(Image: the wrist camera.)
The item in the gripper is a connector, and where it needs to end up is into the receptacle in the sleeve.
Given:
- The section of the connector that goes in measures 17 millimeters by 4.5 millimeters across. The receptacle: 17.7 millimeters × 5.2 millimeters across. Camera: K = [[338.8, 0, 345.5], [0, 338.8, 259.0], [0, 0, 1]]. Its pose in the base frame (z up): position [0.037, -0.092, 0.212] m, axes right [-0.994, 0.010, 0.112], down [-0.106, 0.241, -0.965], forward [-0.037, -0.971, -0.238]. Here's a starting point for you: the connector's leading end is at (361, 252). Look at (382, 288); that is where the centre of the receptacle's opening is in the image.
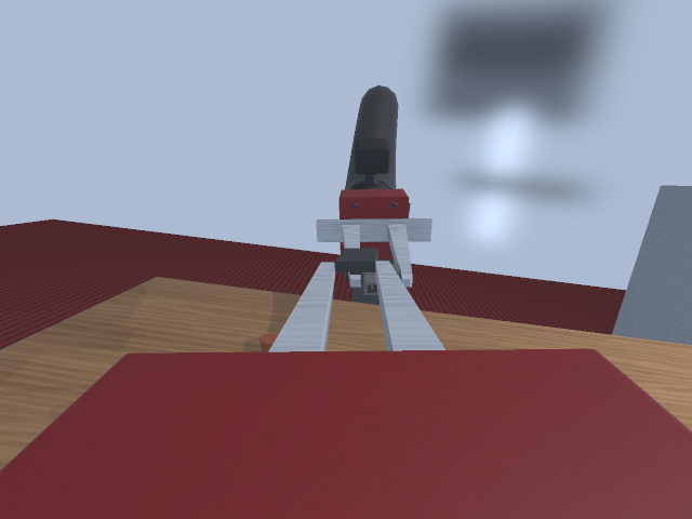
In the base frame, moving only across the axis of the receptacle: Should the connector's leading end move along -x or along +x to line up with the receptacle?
-x
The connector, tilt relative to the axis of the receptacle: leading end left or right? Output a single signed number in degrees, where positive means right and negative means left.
+9
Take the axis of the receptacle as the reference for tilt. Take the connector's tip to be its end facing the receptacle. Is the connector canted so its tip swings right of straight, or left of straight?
Right
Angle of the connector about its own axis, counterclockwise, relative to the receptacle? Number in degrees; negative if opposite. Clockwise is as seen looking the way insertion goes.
+2
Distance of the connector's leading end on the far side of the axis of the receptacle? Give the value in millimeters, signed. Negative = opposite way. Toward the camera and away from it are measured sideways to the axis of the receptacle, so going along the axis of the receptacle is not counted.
-29
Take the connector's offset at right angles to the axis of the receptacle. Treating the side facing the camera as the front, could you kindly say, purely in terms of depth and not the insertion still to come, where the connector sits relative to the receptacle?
In front of it
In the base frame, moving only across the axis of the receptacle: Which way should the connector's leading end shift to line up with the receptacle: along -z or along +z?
-z
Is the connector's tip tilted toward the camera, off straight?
No.
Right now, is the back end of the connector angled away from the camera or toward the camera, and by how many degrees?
Toward the camera, 6 degrees
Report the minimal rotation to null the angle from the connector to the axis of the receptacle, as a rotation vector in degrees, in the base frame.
[-4, 1, 10]
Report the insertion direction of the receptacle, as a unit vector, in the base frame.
[0.00, -0.99, 0.14]
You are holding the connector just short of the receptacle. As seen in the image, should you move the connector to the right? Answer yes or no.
Yes
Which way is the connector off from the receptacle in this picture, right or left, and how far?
Left, 8 mm
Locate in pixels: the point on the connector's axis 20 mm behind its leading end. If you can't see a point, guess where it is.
(356, 263)
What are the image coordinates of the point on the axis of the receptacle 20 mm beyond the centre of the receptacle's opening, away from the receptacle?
(386, 305)
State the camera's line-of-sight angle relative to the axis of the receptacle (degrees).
27°
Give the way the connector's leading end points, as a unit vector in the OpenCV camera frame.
[0.17, -0.29, 0.94]
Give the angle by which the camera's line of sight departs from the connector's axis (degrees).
17°
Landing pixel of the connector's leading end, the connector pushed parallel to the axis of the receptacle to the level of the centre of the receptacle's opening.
(360, 243)
